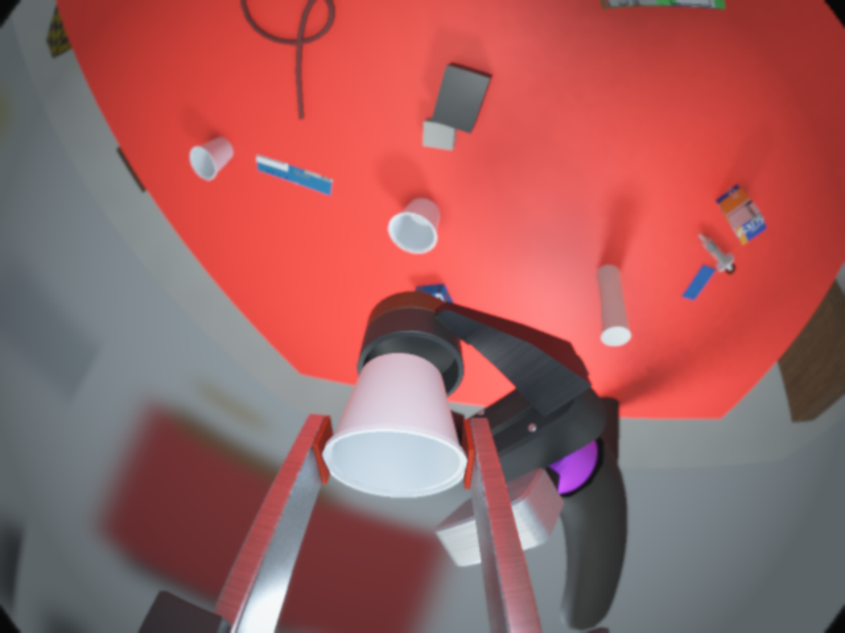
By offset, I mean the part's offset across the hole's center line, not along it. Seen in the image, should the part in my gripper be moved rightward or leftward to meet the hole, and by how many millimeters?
Rightward, 4 mm
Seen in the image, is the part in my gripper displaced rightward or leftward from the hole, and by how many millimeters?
Leftward, 4 mm
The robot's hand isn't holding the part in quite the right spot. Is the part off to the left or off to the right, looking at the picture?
It's off to the left.
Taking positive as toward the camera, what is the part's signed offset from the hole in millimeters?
+4 mm
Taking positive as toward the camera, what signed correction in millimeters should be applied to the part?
-4 mm
